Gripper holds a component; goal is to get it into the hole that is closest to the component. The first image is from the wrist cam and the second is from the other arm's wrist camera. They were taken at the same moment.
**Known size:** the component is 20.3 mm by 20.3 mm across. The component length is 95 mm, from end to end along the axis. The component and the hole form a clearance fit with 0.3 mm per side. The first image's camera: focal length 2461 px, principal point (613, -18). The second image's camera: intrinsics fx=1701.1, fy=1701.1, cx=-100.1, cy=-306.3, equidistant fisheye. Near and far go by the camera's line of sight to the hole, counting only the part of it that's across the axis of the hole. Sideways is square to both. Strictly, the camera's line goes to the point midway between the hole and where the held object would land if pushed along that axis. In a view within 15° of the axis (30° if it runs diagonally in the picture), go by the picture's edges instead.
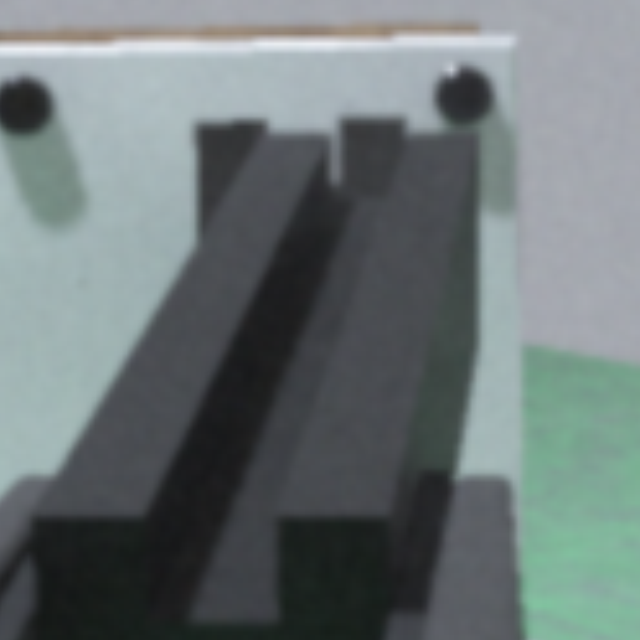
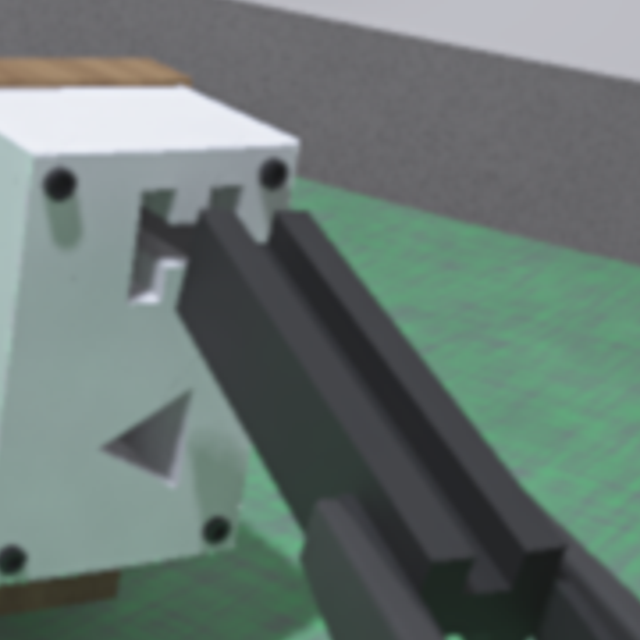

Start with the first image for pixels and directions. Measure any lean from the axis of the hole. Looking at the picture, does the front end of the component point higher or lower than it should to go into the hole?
higher

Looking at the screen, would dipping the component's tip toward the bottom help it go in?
Yes

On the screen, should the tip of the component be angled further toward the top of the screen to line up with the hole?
No

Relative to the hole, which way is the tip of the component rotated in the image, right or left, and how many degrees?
Right, 11 degrees

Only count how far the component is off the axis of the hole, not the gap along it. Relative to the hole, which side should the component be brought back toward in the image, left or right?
Left
